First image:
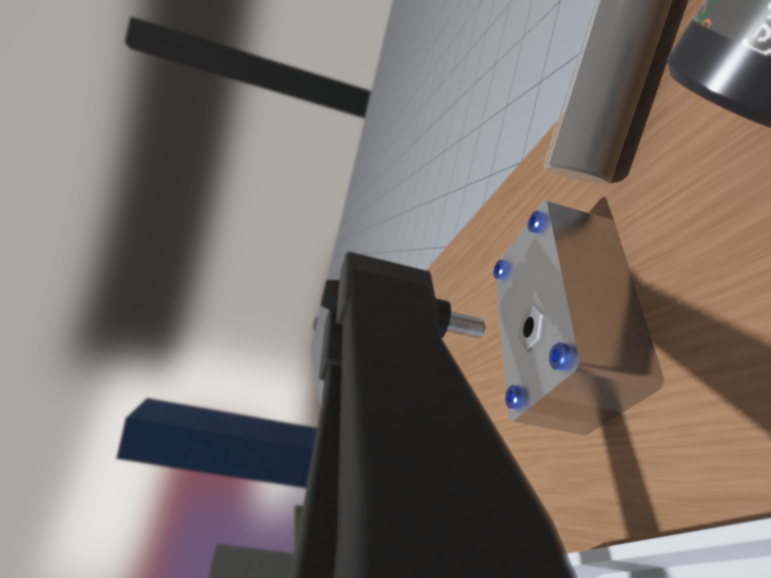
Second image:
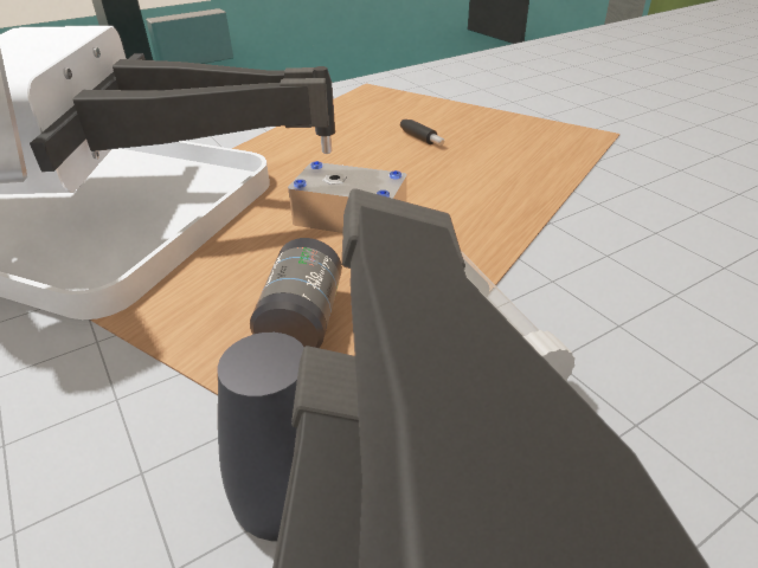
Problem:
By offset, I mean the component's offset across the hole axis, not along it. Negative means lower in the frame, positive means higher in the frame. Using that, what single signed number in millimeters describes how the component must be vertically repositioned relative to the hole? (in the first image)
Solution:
+3.3 mm

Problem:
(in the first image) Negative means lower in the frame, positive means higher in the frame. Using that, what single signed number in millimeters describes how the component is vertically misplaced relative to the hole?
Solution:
-3.3 mm

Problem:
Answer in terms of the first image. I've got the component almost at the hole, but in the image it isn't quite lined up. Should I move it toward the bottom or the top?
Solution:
top

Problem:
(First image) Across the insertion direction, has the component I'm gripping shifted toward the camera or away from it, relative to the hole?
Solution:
It has shifted toward the camera.

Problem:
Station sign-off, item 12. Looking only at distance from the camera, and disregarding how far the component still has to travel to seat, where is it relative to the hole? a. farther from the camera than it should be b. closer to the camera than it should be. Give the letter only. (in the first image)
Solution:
b
